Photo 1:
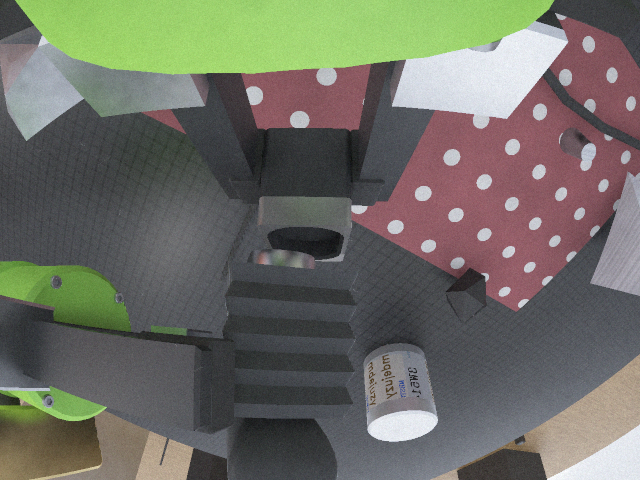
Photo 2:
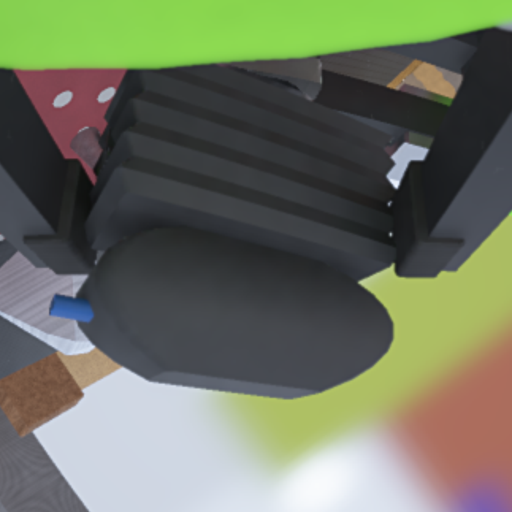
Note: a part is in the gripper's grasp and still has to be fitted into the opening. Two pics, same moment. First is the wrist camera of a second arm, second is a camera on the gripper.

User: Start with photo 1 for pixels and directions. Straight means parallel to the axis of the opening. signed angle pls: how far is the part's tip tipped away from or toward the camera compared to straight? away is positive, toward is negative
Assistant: -2°
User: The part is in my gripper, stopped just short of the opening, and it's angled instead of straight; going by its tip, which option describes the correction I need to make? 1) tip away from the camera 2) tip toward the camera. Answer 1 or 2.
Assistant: 1
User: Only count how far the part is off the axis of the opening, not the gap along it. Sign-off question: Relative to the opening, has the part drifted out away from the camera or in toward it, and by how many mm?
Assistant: In toward the camera, 2 mm
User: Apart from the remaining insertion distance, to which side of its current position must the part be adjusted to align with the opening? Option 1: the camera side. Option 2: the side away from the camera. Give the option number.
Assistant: 2
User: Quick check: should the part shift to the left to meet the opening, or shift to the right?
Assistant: It should shift to the right.
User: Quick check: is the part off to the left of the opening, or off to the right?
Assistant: It's off to the left.
